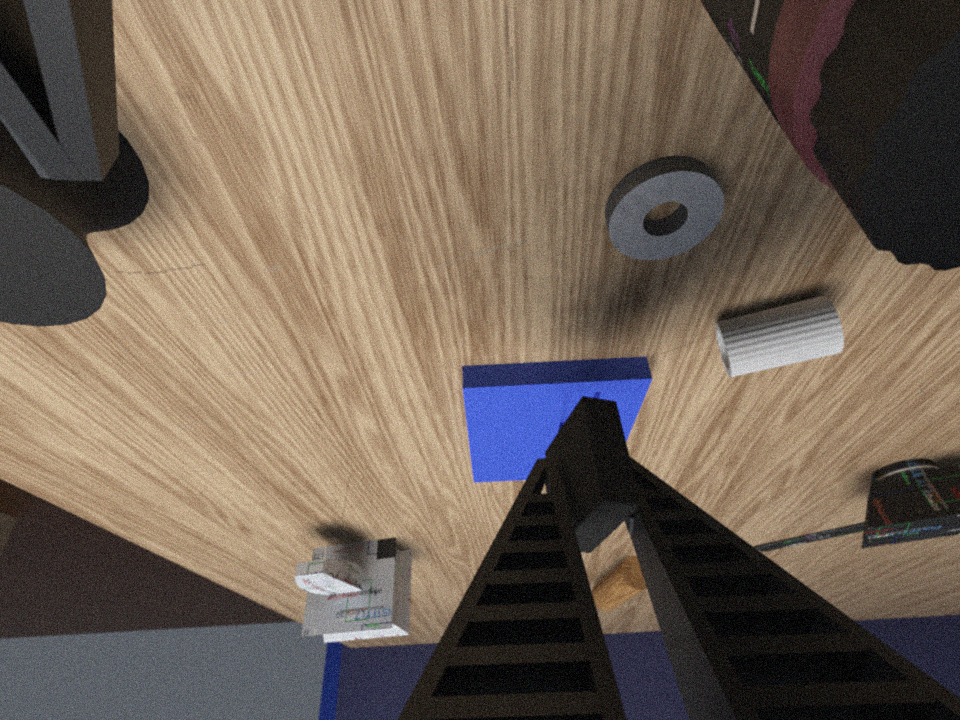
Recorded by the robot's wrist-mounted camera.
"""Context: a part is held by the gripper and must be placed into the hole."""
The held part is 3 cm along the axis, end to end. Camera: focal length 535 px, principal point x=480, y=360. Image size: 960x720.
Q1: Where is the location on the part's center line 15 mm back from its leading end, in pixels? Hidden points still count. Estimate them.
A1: x=586, y=475
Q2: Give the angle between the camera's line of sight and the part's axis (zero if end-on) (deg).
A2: 56.3
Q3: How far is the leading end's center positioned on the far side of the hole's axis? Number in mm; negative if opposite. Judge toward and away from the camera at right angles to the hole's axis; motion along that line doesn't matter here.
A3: -41
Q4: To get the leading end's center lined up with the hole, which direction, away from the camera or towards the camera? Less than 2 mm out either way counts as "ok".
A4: away
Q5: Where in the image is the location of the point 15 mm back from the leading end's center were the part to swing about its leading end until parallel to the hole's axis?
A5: x=586, y=478
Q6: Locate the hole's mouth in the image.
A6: x=577, y=414
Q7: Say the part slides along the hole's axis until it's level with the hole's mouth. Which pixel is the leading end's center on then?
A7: x=565, y=351
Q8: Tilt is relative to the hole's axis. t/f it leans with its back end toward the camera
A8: true
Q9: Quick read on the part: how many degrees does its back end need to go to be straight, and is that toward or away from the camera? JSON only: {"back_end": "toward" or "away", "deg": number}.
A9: {"back_end": "away", "deg": 6.5}
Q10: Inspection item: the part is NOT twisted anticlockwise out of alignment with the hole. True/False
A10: True
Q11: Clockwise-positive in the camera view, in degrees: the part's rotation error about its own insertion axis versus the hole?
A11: 17.6°
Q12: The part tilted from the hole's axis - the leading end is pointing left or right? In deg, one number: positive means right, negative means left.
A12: -0.7
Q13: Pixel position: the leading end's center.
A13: x=578, y=427
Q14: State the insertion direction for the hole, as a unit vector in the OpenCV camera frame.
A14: [-0.04, -0.82, 0.58]
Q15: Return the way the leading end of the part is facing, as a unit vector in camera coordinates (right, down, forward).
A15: [-0.02, -0.74, 0.67]
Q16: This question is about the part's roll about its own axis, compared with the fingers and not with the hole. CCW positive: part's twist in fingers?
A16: -17.6°
